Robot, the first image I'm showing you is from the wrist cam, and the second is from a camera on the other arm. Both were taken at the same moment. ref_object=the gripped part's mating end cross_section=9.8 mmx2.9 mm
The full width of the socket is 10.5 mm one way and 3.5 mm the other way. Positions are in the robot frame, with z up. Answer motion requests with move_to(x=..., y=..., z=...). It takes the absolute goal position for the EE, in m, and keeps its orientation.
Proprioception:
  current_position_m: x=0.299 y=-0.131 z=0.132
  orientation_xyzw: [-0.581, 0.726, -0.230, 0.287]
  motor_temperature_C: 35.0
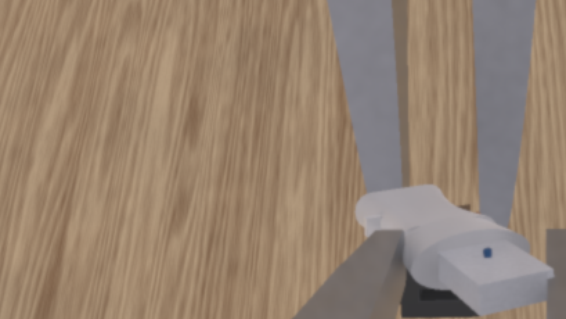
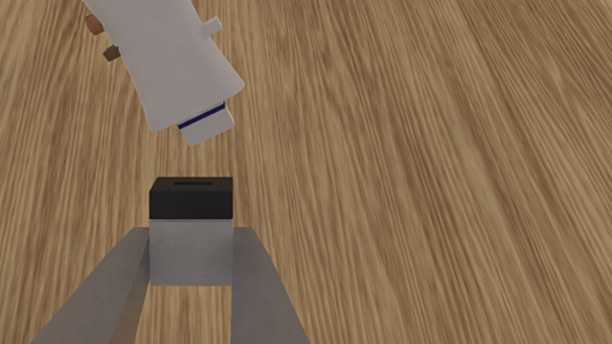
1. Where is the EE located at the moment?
x=0.299 y=-0.131 z=0.132

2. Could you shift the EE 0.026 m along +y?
move_to(x=0.299, y=-0.105, z=0.132)
